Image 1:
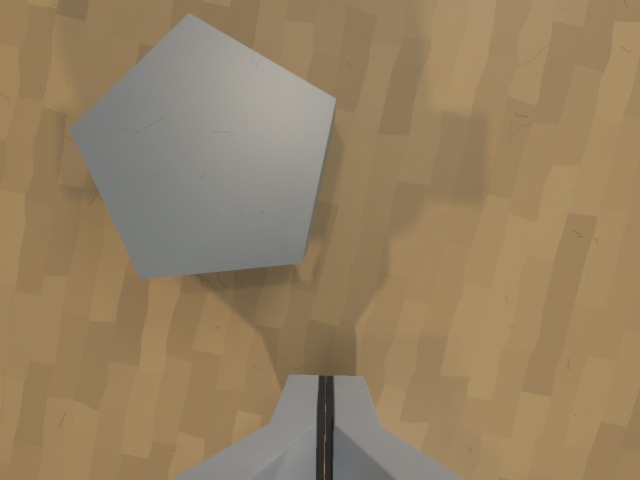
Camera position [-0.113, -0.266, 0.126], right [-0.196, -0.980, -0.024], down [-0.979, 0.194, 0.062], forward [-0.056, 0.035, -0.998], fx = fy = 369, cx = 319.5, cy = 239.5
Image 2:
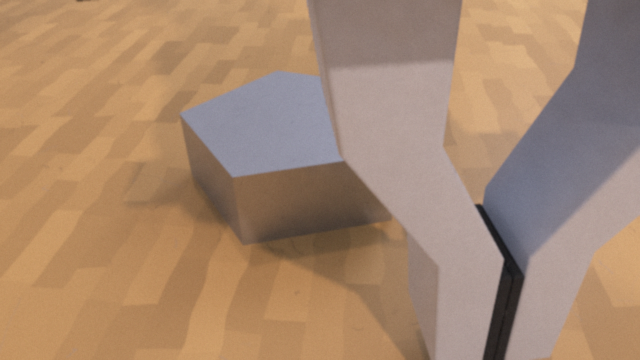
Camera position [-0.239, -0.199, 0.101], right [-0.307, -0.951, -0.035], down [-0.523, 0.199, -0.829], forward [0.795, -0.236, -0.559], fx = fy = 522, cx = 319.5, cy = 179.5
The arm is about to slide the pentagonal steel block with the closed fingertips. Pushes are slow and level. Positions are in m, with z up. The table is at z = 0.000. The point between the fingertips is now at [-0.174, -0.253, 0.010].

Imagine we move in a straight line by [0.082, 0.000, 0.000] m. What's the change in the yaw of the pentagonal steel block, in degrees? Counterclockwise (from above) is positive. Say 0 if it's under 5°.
21

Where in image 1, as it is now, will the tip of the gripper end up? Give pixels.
[274, 157]

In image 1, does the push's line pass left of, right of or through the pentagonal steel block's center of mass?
Right of it

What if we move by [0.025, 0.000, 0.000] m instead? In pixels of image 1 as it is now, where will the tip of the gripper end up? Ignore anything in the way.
[310, 335]

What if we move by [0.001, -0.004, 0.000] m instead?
[337, 403]

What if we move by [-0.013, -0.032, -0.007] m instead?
[423, 417]
